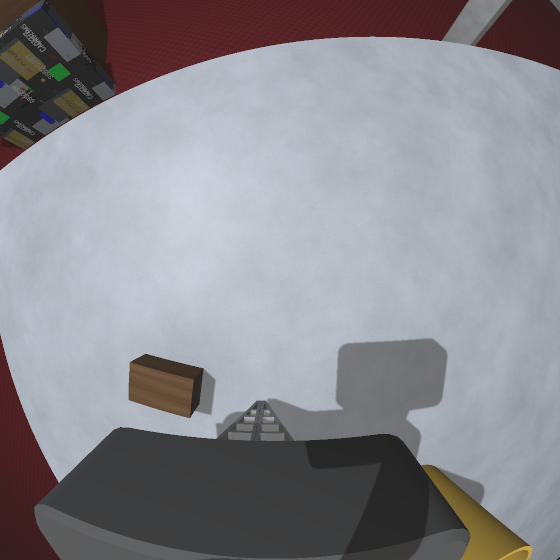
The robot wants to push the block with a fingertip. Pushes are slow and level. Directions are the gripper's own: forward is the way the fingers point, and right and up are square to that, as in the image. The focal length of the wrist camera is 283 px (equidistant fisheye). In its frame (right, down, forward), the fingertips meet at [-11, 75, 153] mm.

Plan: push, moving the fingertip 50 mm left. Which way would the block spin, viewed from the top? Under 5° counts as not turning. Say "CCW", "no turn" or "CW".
CW

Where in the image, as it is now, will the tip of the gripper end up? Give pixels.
[180, 404]

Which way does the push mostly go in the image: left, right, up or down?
left
